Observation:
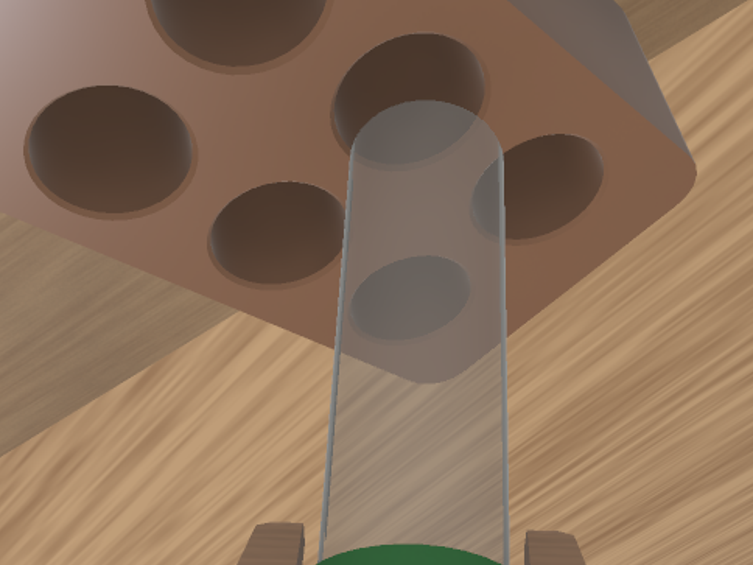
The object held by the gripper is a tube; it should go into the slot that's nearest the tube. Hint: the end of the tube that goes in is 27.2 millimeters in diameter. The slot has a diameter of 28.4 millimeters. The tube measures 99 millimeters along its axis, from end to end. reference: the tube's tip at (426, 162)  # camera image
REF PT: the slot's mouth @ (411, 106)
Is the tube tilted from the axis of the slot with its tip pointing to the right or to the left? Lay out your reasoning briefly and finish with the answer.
Tip at (426, 162)
50 mm back along its center line: (419, 388)
If it were straight, that would be at (499, 390)
The difference has a component of 75.3 px to the left
At about 6.41 px/mm, that's 75.3 / 6.41 = 11.7 mm
Its rear end leans asin(11.7 / 50) = 14° that way, so its tip points to the right
Answer: Right
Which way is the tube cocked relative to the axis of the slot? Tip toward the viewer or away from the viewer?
Away
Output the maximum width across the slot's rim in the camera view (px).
157 px
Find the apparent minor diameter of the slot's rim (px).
123 px
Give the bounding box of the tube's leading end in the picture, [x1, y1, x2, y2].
[358, 103, 495, 214]
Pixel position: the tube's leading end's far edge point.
(441, 213)
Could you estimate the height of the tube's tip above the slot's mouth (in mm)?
14.4 mm
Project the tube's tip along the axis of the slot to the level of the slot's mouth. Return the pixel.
(408, 105)
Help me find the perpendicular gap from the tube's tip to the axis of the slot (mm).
0.6 mm
